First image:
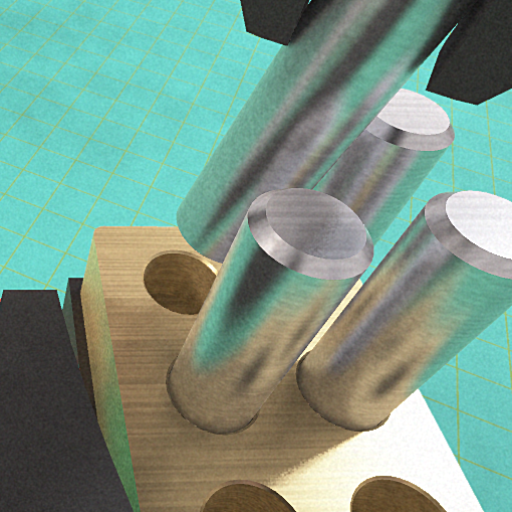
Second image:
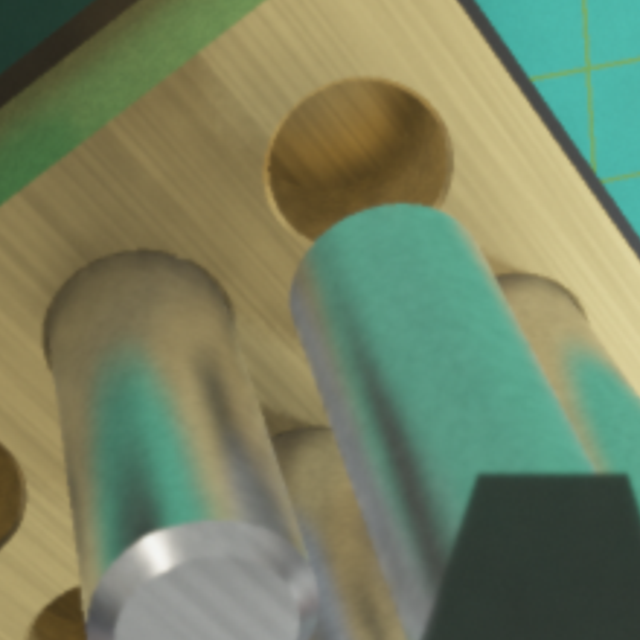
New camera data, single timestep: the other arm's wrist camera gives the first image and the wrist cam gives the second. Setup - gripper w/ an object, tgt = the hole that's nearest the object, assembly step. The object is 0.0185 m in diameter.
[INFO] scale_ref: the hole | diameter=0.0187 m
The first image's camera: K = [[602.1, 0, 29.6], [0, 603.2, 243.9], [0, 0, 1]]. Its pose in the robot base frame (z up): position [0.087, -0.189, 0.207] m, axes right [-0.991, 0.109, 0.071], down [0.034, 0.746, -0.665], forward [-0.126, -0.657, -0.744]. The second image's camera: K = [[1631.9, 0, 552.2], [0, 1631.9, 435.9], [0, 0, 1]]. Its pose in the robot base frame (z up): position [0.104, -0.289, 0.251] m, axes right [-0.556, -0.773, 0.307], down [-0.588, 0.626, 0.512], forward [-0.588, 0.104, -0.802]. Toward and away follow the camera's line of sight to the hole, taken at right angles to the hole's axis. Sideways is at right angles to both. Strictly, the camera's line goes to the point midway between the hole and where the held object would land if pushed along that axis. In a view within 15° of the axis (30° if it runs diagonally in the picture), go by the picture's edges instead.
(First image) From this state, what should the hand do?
Tilt the object's tail end 10 degrees left, pivoting on its leading end. Shift the object 2 mm left and 2 mm away from the camera. Then guide it straight in.
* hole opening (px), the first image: [182, 281]
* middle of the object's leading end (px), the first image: [213, 234]
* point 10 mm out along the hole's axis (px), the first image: [194, 253]
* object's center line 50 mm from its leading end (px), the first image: [367, 28]
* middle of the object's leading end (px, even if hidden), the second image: [383, 276]
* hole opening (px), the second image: [360, 170]
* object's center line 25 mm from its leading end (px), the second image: [458, 450]
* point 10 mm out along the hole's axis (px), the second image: [382, 209]
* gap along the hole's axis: 20 mm
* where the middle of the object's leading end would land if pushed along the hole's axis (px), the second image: [339, 192]
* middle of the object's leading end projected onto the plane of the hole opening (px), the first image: [188, 291]
